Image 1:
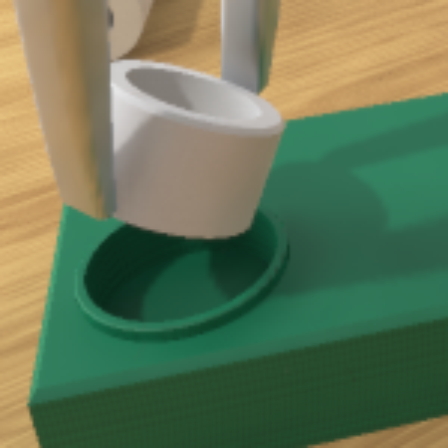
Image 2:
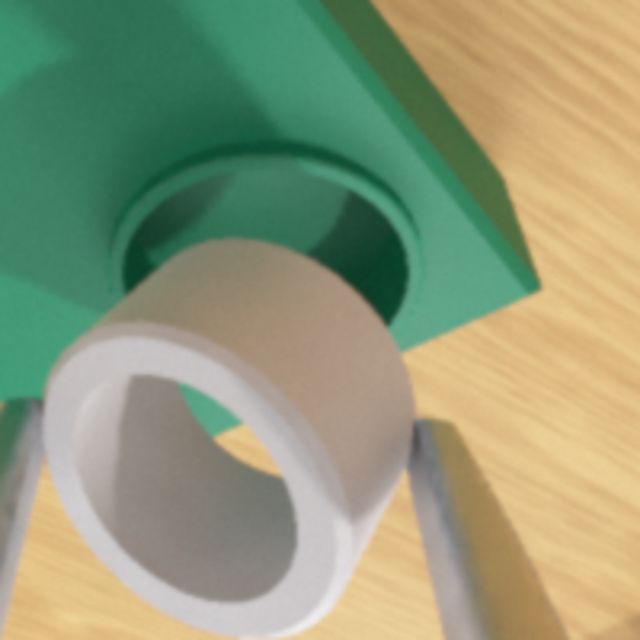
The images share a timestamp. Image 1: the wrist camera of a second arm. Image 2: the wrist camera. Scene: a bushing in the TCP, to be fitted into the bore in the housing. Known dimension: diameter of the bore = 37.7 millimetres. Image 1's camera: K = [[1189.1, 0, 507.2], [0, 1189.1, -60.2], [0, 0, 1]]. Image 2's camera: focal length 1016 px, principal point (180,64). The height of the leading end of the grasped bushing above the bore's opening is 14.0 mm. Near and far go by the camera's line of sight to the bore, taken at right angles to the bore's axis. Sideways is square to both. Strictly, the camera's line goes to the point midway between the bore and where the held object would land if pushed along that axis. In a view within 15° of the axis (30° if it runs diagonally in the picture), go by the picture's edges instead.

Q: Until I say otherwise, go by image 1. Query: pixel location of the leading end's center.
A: (159,195)

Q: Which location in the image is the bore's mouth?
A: (182,256)

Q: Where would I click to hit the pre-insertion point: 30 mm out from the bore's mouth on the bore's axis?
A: (155,128)

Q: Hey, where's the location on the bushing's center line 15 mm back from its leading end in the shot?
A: (183,123)

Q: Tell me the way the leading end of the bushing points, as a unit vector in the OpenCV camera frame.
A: [-0.33, 0.94, 0.05]

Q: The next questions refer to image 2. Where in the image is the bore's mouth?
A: (264,281)

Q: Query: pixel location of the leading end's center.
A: (266,380)

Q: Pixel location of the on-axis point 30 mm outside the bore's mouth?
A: (272,484)

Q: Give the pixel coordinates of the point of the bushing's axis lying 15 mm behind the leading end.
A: (208,453)

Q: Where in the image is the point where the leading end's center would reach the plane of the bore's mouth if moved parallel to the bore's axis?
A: (263,295)

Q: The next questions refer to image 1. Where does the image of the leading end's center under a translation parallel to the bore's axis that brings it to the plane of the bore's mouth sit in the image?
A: (171,253)

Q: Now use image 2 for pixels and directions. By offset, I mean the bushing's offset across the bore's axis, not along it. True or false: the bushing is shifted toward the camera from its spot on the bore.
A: False

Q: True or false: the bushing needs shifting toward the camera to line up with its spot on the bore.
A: True

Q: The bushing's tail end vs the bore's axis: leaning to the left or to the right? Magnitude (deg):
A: 26.4 deg left

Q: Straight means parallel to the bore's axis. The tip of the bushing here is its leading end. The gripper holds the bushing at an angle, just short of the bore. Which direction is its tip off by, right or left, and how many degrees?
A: Right, 26.4 degrees

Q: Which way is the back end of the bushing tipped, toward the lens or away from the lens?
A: Toward the lens

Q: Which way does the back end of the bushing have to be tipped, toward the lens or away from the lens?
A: Away from the lens
